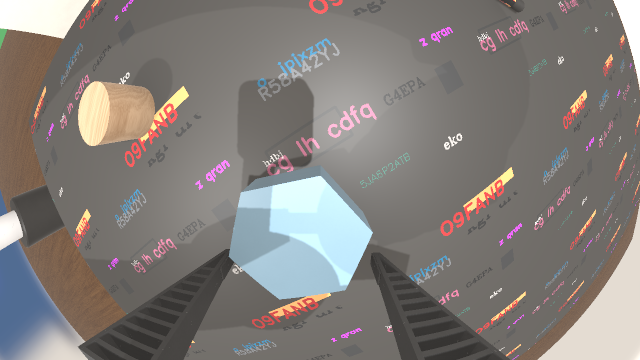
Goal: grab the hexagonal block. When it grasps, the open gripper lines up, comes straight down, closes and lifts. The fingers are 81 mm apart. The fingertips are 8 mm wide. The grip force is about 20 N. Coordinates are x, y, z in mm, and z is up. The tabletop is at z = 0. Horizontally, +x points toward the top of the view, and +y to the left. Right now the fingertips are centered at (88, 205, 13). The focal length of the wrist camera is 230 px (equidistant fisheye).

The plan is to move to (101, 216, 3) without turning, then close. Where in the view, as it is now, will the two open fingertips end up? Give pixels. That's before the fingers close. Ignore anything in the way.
(220, 228) and (351, 232)

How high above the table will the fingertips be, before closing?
3 mm

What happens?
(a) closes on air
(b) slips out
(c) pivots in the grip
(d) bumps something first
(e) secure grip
d
